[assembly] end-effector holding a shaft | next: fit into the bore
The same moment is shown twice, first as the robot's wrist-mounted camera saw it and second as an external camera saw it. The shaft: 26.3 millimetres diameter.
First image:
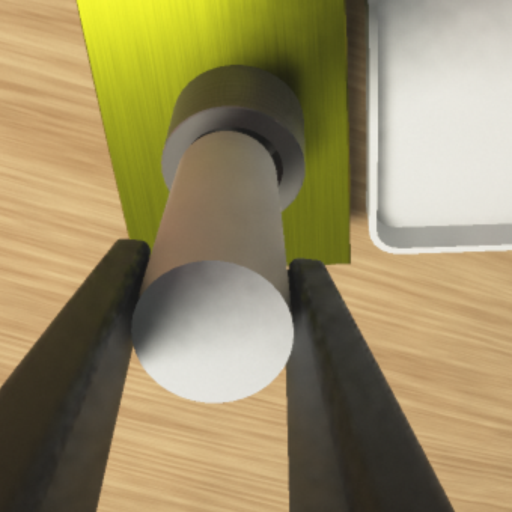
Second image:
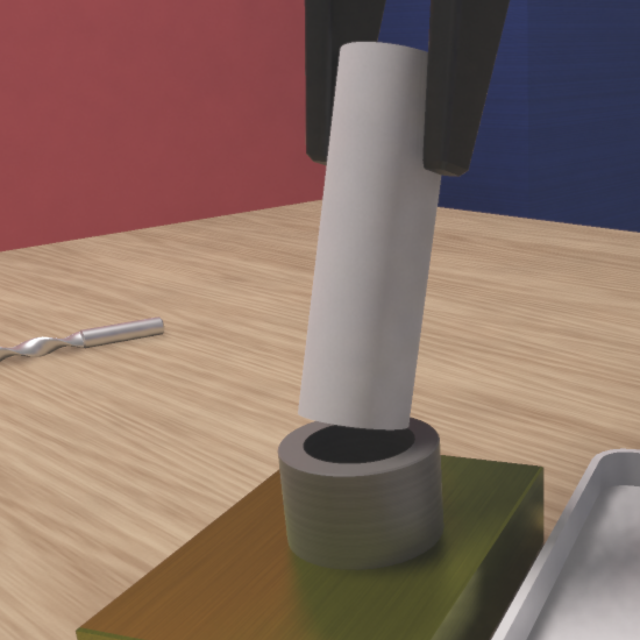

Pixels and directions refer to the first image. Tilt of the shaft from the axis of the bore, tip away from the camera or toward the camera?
away
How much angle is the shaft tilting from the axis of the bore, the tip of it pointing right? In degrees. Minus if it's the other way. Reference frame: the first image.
-1
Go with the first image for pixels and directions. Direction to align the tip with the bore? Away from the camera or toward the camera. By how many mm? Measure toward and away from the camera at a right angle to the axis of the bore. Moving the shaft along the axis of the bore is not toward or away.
away, 0.2 mm
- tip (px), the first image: [226, 179]
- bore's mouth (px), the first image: [232, 169]
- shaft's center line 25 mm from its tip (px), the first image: [223, 212]
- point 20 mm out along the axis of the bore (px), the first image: [227, 215]
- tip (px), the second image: [353, 419]
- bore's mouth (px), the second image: [359, 441]
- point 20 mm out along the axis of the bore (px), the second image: [353, 361]
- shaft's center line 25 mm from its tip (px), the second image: [366, 315]
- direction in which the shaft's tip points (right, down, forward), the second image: [-0.14, 0.98, 0.11]
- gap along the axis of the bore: 5.2 mm
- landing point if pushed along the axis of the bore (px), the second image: [355, 439]
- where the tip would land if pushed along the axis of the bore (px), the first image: [227, 168]
